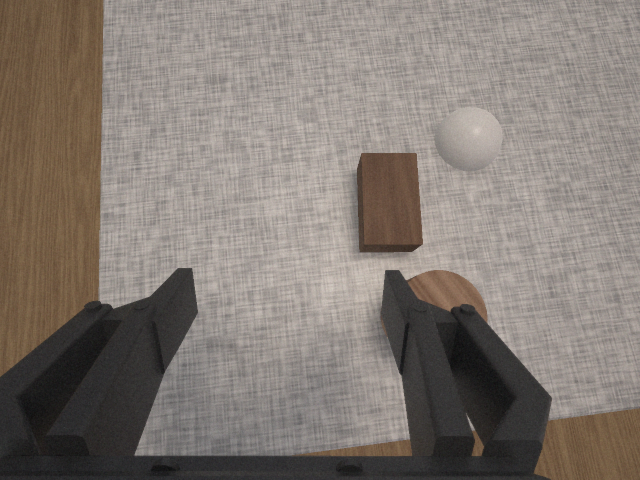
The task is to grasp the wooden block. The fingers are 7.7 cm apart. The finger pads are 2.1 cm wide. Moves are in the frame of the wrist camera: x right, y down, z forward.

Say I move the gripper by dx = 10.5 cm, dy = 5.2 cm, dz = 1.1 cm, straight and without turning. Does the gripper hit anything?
No

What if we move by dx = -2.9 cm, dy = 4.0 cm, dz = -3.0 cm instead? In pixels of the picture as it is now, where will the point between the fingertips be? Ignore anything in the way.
(193, 426)
